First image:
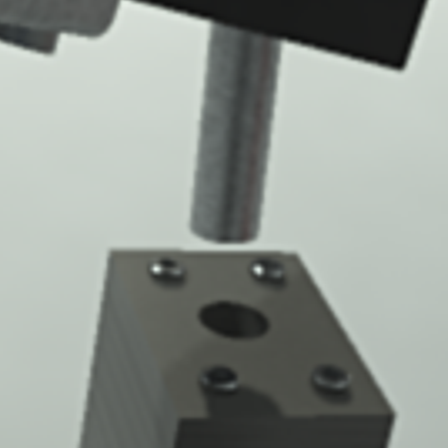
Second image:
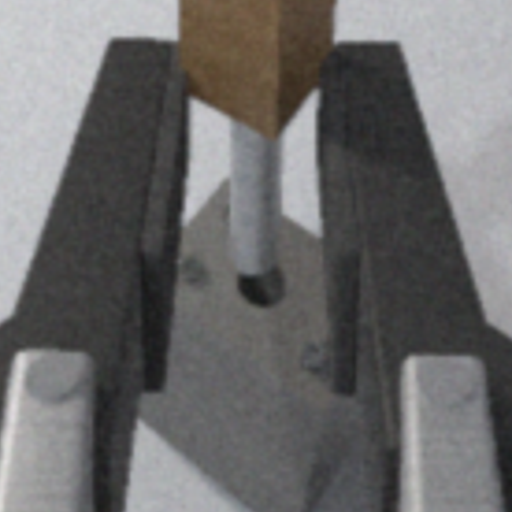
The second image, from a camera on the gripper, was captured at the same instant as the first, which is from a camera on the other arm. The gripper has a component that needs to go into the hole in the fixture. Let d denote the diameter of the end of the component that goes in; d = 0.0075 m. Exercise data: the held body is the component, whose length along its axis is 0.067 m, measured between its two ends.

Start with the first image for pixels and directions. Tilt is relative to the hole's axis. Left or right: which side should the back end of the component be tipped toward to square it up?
Right
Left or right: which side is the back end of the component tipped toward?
Left
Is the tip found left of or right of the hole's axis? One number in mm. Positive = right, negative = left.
-2.8
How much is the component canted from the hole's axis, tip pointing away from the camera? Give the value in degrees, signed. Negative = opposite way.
-2.7
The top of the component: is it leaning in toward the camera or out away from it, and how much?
Out away from the camera, 2.7 degrees
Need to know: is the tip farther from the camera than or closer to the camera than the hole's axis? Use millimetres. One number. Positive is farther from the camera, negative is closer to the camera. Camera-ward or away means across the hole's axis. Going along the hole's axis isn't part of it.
-0.5
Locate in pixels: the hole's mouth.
(234, 320)
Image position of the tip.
(224, 229)
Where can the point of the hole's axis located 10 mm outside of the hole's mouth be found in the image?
(249, 239)
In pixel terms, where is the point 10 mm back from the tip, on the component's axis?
(234, 141)
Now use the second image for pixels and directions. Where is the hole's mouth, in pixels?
(261, 283)
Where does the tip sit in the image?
(255, 251)
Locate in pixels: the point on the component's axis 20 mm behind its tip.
(256, 164)
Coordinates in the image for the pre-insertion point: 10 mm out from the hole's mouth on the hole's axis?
(268, 243)
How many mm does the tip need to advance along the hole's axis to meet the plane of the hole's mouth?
10.9 mm
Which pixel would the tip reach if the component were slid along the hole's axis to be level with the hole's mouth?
(248, 294)
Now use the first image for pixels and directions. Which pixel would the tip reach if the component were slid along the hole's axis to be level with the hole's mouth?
(207, 317)
